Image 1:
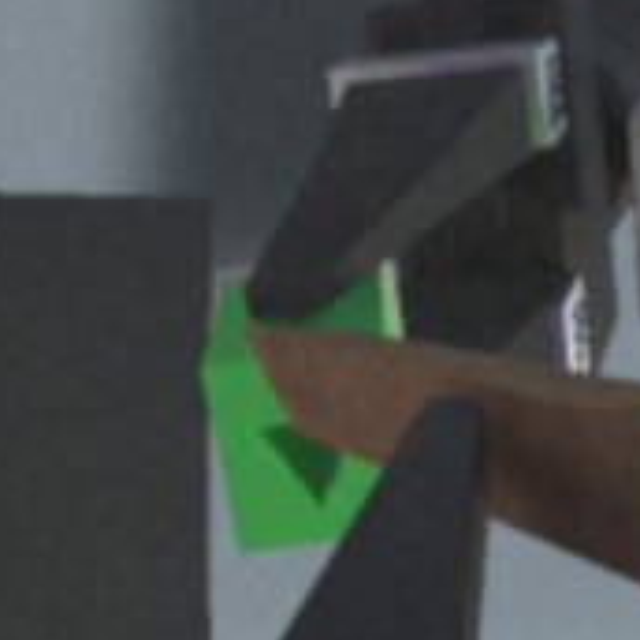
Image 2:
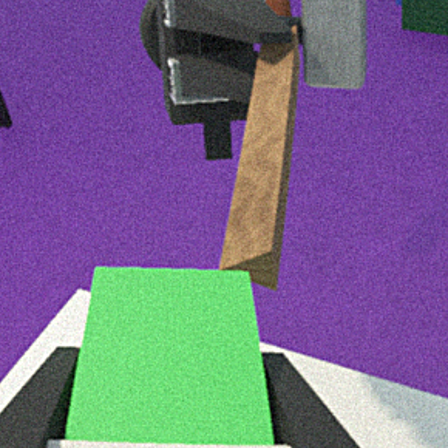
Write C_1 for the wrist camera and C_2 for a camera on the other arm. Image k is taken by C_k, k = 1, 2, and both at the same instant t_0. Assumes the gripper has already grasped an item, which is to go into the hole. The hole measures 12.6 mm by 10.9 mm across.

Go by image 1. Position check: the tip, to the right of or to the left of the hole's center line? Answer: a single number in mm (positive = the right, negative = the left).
-2.5
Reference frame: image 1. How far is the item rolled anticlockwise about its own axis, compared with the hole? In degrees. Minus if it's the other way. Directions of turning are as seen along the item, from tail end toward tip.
-12
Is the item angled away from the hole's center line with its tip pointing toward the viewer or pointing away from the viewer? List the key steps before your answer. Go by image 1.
Tip at (293, 361)
50 mm back along its center line: (476, 414)
If it were straight, that would be at (272, 583)
The difference has a component of 164.5 px toward the viewer
At about 13.25 px/mm, that's 164.5 / 13.25 = 12.4 mm
Its tail end leans asin(12.4 / 50) = 14° that way, so its tip points away from the viewer
Answer: away
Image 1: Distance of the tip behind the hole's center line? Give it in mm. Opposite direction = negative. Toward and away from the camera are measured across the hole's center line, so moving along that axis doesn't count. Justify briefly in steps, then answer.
Image 1: tip at (293, 361), hole at (310, 450)
Image 2: tip at (255, 271), hole at (170, 322)
Let g be the gap along the axis, d the offset away from image 1's camera, and s the offset to the right in image 1
s ≈ -2.5 mm
In image 1 it looks -8.9 mm out along the axis: 0.37 g + 0.93 d + 0.02 s = -8.9
In image 2 it looks 9.5 mm out along the axis: 0.64 g - 0.17 d + 0.75 s = 9.5
Solving: g = 13.8 mm, d = -15.0 mm
Answer: -15.0
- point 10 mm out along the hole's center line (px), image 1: (308, 484)
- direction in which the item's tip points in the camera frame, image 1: [-0.42, -0.08, 0.91]
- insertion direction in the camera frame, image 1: [-0.13, -0.32, 0.94]
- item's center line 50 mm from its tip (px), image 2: (278, 104)
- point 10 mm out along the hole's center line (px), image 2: (170, 286)
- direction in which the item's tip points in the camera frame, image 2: [-0.20, 0.85, -0.49]
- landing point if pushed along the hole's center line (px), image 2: (263, 320)
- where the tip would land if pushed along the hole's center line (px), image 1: (298, 322)
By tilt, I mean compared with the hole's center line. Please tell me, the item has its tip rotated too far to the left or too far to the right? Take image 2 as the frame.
Too far to the left.
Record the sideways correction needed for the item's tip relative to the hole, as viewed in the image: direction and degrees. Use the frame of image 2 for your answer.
Right, 13°
